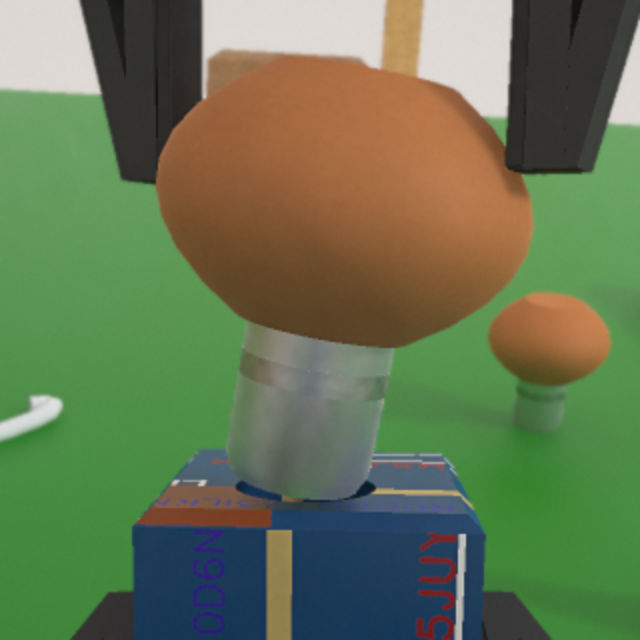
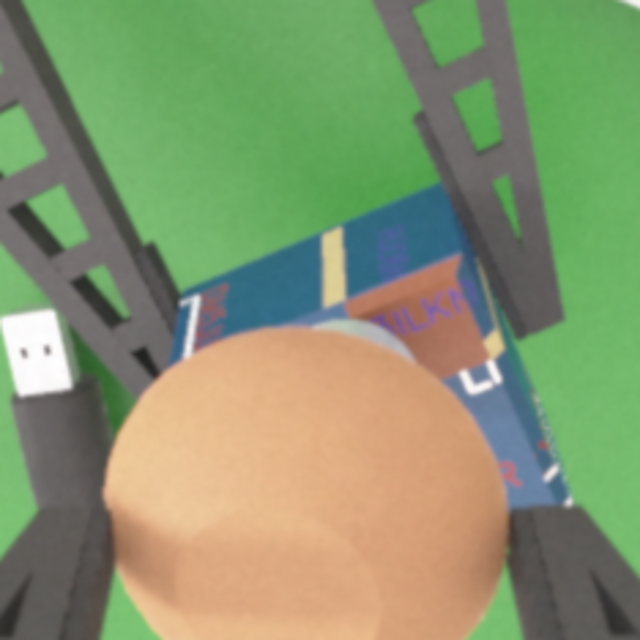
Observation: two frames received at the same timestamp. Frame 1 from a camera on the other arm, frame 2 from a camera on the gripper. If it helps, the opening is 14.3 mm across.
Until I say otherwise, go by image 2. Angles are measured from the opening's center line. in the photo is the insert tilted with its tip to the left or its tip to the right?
right
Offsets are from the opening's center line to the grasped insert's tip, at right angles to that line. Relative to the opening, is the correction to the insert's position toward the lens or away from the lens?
Away from the lens
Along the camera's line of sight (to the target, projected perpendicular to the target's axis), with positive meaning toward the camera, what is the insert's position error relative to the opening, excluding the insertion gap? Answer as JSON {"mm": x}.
{"mm": 5.6}
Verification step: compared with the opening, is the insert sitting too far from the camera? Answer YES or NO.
NO
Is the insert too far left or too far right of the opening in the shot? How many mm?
Left, 1.2 mm
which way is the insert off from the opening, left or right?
left
